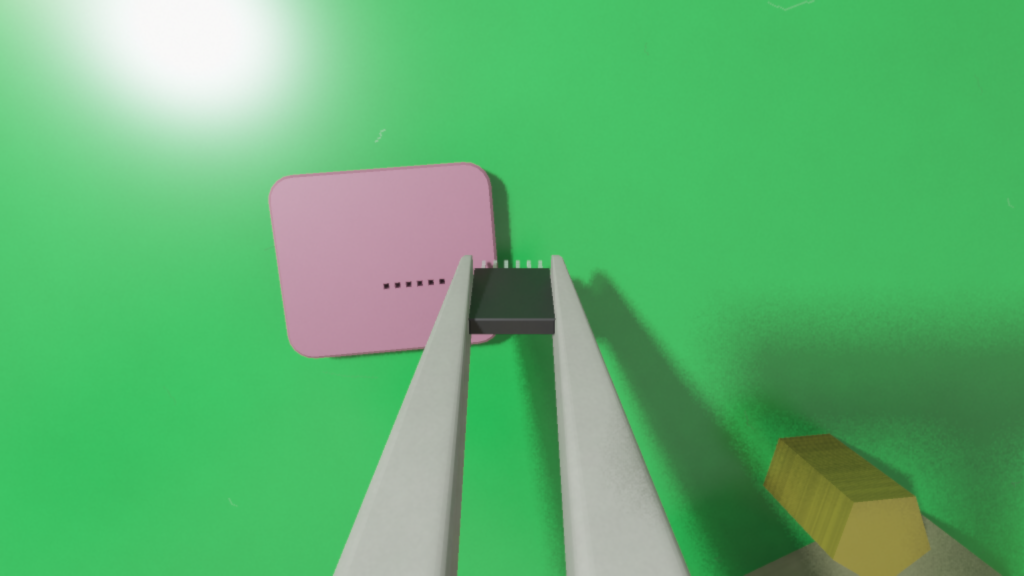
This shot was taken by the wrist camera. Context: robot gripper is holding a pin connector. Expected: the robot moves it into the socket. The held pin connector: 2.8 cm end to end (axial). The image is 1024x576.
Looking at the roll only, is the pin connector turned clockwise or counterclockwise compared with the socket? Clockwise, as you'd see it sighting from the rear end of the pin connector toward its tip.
Clockwise

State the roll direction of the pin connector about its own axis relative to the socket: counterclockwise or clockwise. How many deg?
3.6° clockwise

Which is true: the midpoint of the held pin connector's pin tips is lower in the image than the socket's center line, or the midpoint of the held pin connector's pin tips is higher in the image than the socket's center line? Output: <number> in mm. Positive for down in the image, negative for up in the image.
-5.2

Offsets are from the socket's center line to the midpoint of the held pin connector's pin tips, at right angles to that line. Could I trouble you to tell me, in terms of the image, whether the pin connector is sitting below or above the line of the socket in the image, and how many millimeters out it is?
Above, 5.2 mm

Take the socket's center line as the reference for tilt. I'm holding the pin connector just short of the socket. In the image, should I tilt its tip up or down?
Down

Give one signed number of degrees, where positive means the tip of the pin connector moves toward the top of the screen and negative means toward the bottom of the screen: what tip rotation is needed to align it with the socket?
-17.6

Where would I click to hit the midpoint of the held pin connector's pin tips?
[512, 262]

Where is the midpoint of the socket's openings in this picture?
[414, 284]

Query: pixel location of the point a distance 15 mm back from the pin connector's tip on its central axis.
[512, 294]

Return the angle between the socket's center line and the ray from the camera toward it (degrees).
11.2

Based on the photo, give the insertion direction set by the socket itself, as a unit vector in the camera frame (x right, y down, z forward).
[-0.07, -0.19, 0.98]

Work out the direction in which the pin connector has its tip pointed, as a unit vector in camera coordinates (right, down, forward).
[0.00, -0.47, 0.88]

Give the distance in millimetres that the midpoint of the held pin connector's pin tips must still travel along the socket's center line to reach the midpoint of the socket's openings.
Hard to tell from nearly end-on: roughly 0 to 16 mm. A side view would settle it.

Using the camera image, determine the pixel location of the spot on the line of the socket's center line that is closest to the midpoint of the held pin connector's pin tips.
[413, 285]

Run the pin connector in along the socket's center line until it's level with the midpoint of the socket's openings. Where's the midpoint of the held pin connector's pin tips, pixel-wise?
[511, 260]
